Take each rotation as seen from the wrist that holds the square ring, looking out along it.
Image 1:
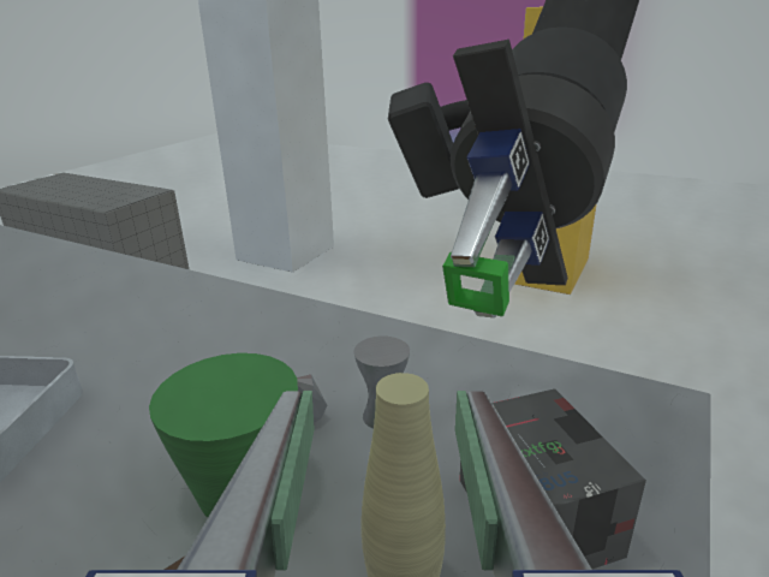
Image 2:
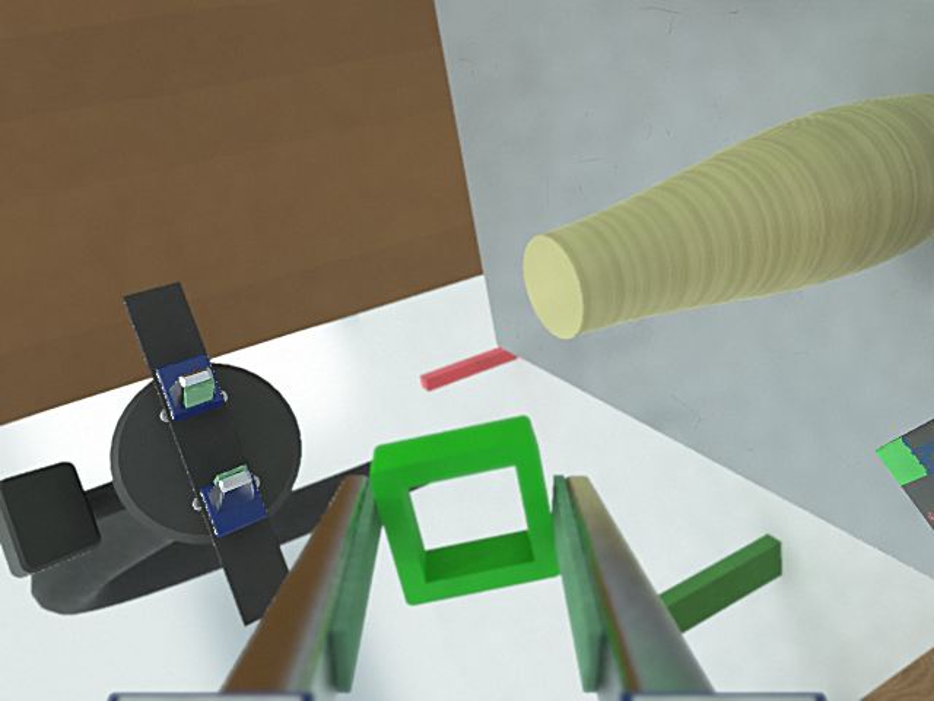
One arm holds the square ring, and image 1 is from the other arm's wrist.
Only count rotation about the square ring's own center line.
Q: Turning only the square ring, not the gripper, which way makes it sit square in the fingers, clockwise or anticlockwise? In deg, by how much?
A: 11° clockwise

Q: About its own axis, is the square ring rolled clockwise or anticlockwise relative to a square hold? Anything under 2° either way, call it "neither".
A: anticlockwise

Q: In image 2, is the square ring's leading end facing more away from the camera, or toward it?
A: away
